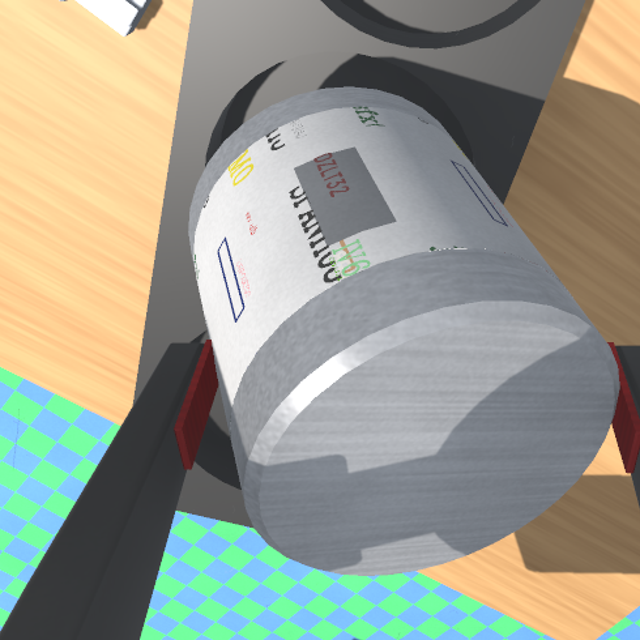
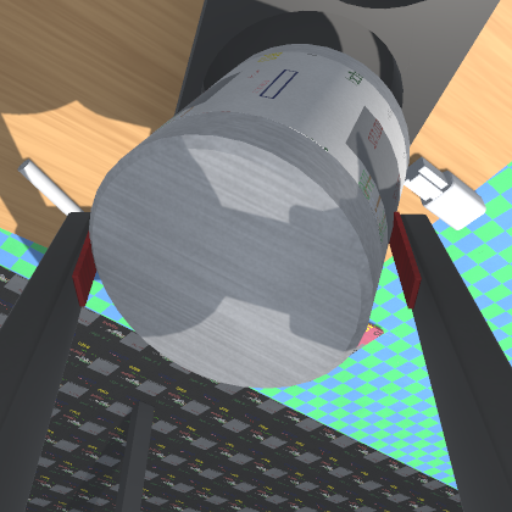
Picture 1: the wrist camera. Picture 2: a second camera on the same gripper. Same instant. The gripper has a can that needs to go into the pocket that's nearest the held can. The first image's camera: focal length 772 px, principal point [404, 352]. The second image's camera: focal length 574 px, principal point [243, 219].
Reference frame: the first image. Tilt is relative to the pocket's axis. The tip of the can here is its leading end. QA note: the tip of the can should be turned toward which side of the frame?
Right

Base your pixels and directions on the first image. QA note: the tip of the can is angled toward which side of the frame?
Left

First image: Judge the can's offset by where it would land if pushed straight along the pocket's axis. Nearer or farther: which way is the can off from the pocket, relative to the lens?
Nearer

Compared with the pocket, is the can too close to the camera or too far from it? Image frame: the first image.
Too close

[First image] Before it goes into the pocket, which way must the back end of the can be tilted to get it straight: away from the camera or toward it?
The back end must be tilted 6° toward the camera.
